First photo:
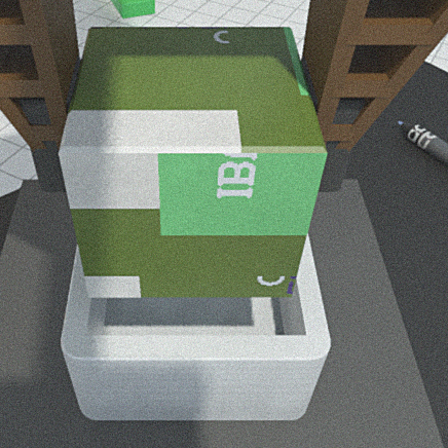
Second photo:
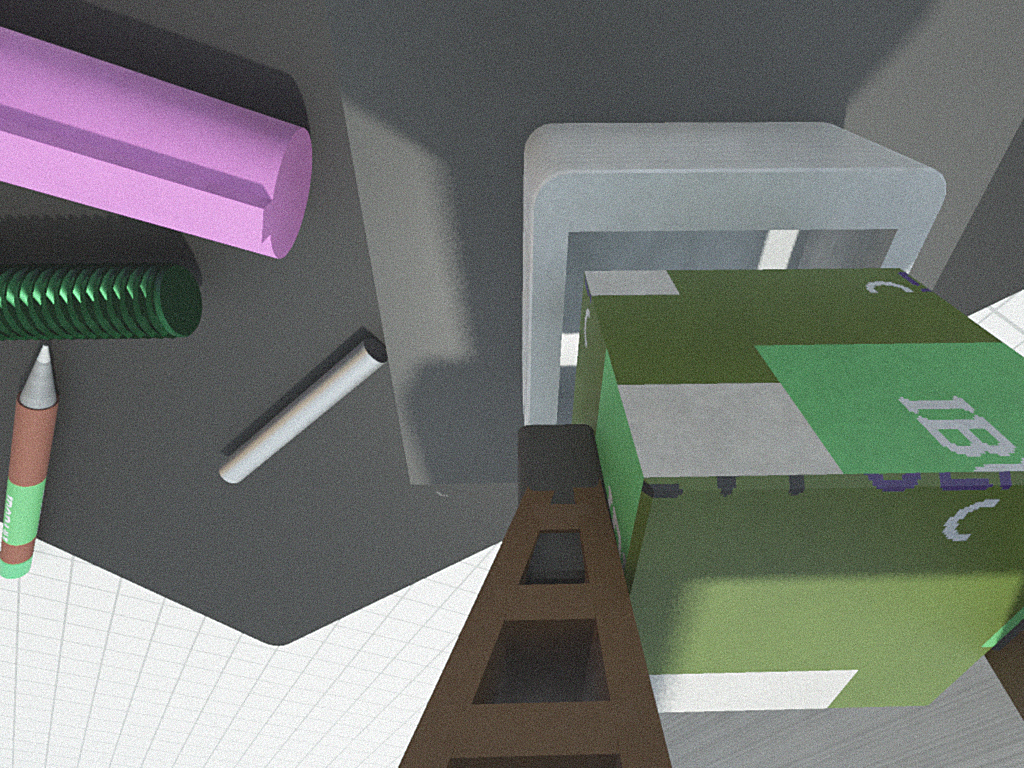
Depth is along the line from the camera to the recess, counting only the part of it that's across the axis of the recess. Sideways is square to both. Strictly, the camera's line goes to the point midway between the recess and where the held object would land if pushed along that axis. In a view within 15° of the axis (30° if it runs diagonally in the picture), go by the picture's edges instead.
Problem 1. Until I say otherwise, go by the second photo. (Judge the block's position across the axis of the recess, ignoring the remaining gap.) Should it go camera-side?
No.
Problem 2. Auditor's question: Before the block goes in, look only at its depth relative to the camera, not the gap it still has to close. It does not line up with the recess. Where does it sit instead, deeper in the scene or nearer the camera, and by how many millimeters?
Nearer the camera, 1.4 mm
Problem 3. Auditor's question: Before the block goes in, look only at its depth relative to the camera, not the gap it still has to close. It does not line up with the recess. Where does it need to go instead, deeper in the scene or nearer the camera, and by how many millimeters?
Deeper in the scene, 1.4 mm
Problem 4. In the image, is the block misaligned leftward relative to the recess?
Yes
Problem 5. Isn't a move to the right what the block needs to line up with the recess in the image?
Yes
